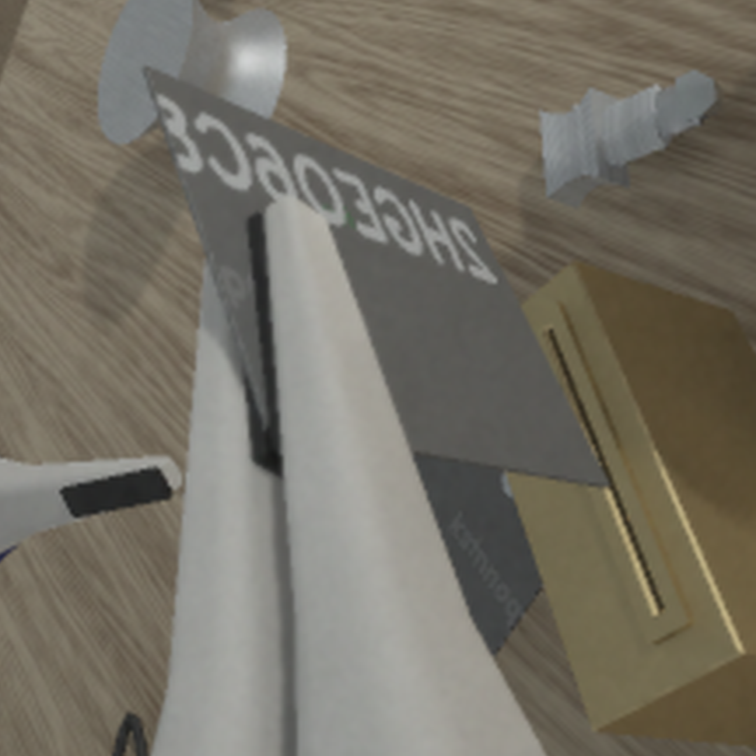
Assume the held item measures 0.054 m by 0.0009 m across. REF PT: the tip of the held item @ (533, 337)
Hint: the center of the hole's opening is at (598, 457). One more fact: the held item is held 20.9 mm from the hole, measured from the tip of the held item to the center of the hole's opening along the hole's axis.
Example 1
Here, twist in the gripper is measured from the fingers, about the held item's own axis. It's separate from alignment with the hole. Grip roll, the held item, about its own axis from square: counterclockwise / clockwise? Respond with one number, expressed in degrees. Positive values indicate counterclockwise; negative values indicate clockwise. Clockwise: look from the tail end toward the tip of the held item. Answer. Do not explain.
0
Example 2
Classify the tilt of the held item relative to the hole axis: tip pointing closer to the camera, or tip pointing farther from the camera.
farther
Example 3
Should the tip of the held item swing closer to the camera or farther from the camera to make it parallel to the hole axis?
closer
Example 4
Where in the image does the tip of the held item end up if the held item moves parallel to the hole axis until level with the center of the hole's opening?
(619, 361)
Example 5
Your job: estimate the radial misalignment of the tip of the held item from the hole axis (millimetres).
17.2
